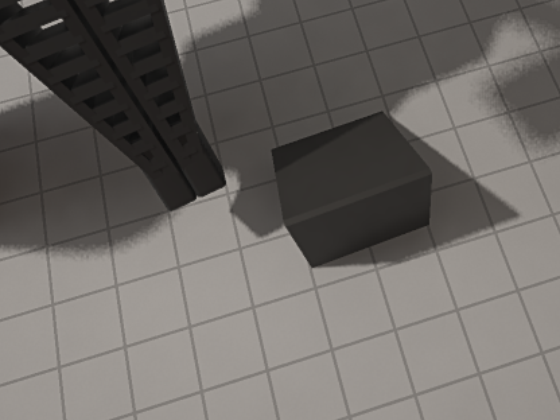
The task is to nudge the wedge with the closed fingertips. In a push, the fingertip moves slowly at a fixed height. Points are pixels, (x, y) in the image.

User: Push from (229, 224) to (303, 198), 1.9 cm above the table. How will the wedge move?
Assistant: It slides along with almost no turn.

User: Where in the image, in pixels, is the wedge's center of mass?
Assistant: (350, 188)

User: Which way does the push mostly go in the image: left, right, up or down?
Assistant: right
